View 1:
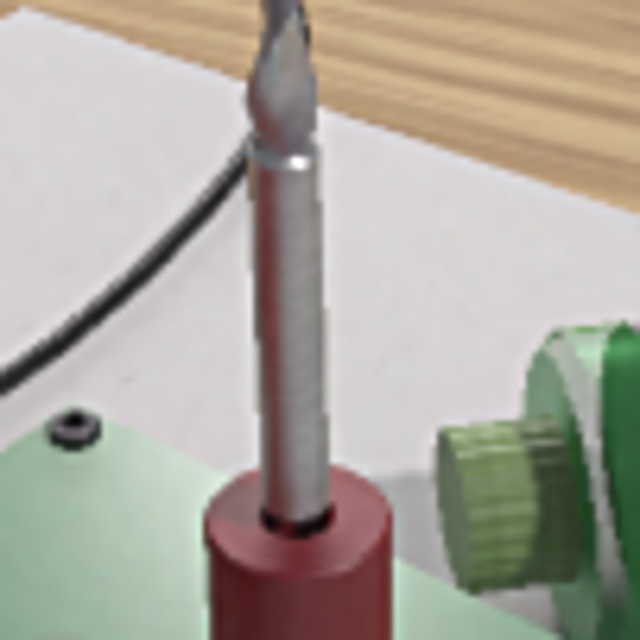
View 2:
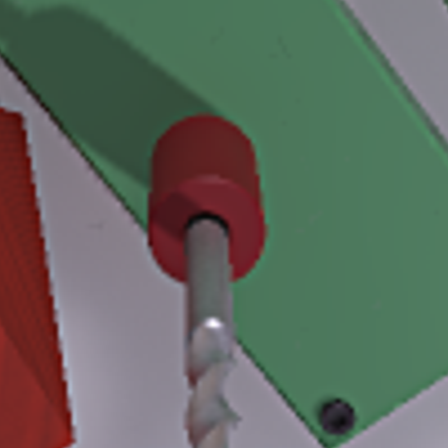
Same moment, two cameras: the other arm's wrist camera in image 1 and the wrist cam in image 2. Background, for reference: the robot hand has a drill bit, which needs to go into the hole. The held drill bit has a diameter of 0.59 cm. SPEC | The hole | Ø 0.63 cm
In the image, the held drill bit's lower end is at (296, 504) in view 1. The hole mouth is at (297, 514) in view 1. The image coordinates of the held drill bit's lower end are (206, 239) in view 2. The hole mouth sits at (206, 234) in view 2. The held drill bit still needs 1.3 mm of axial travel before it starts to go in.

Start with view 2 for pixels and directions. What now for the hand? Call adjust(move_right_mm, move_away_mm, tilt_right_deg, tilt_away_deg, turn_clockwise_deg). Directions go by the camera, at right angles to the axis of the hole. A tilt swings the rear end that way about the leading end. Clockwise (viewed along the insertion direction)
adjust(0.1, -0.1, 0, 0, 0)
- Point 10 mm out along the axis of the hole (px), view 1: (294, 422)
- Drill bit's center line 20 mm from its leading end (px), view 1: (289, 313)
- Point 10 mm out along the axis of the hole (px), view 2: (207, 260)
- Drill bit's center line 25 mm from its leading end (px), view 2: (209, 308)
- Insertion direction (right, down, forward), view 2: [0.00, -0.42, 0.91]
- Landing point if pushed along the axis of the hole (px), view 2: (206, 235)
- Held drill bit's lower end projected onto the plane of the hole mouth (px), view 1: (296, 516)
